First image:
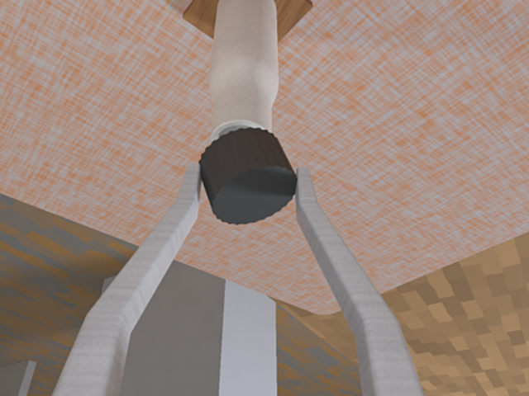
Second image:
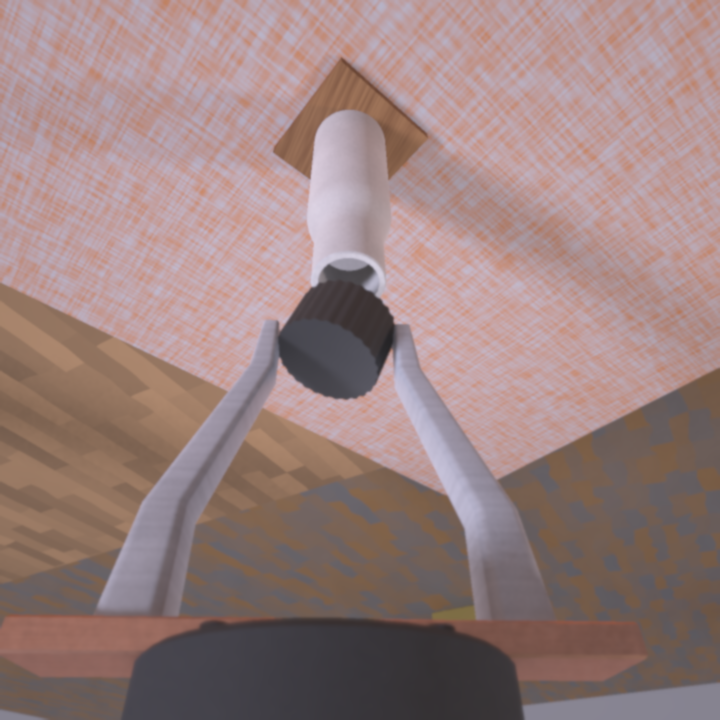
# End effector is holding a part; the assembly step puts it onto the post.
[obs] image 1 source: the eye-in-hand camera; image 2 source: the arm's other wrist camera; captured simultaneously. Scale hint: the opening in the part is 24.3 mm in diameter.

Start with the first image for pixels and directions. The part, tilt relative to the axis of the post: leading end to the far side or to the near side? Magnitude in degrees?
0 degrees
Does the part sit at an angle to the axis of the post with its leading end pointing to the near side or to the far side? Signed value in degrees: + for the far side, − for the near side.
0
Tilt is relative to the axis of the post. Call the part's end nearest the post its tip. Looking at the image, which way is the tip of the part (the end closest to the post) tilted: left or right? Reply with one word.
left
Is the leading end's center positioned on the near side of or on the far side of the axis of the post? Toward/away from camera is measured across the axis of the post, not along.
near side
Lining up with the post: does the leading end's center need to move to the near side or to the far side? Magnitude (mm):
far side, 4.6 mm
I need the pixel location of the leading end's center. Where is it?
(239, 159)
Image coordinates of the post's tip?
(241, 143)
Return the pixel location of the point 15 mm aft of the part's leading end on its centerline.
(253, 192)
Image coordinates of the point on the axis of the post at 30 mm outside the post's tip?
(238, 209)
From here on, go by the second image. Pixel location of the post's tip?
(348, 283)
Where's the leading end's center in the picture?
(348, 321)
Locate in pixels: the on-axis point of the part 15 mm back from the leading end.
(329, 356)
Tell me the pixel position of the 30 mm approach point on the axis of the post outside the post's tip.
(348, 355)
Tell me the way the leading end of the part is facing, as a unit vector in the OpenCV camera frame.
[0.33, -0.67, 0.67]
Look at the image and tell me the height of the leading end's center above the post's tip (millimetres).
12.0 mm
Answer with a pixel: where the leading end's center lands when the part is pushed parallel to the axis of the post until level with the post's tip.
(348, 295)
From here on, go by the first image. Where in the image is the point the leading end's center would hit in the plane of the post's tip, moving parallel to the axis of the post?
(240, 134)
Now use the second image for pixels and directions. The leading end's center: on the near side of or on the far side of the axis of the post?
far side
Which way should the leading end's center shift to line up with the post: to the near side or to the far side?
near side
